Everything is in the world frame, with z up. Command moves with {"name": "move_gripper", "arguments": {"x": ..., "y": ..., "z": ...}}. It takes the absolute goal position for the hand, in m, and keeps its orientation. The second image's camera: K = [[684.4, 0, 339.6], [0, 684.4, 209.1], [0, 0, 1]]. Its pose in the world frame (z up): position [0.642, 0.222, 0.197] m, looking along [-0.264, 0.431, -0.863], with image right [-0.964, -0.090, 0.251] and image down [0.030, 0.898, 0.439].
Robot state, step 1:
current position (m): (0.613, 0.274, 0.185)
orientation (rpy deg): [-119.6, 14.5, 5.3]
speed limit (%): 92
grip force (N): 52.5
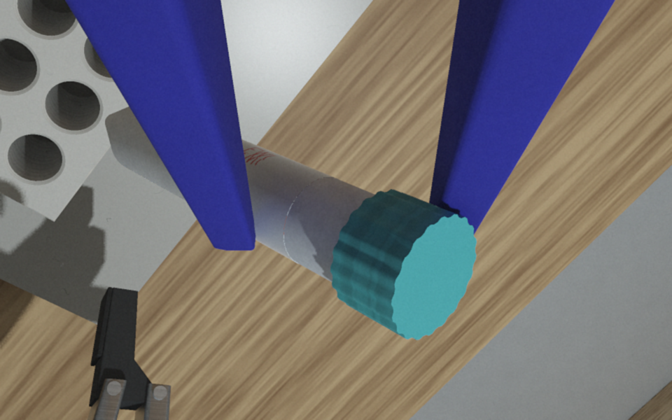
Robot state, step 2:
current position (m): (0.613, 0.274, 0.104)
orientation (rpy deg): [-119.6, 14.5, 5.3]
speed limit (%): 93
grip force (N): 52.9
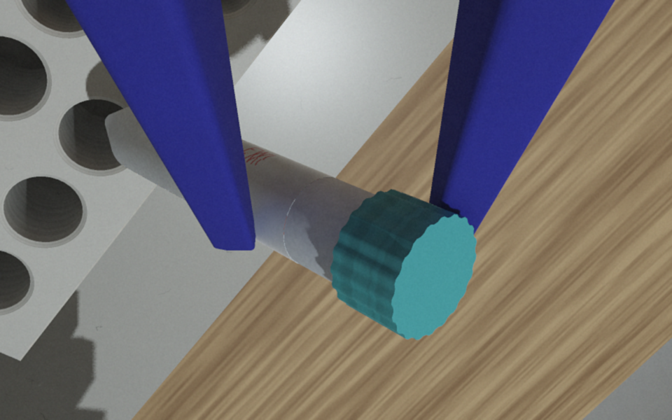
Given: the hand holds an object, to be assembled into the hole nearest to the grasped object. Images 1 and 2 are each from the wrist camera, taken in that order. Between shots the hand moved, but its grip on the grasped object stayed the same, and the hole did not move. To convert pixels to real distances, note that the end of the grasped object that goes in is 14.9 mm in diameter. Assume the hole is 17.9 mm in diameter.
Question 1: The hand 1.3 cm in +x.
{"name": "move_gripper", "arguments": {"x": 0.626, "y": 0.274, "z": 0.104}}
